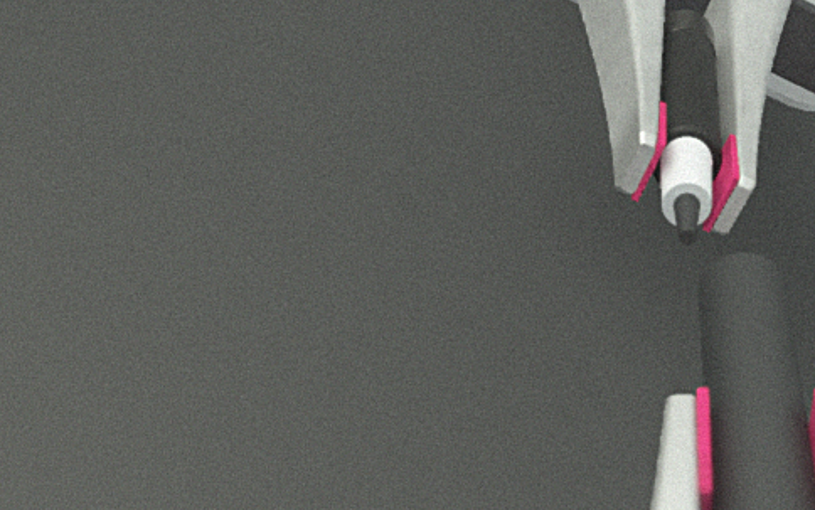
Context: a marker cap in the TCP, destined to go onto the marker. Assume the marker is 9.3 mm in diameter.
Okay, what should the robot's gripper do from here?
Move the marker cap 7.6 mm left and 7.4 mm to the far side. Then push it straight on.
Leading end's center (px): (741, 289)
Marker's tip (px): (687, 237)
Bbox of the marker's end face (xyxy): [678, 230, 695, 245]
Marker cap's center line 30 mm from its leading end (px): (757, 440)
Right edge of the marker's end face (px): (695, 237)
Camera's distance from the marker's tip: 15.8 cm
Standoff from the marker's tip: 26.1 mm
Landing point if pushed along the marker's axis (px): (733, 192)
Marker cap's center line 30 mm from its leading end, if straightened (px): (754, 440)
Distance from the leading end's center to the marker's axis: 10.6 mm
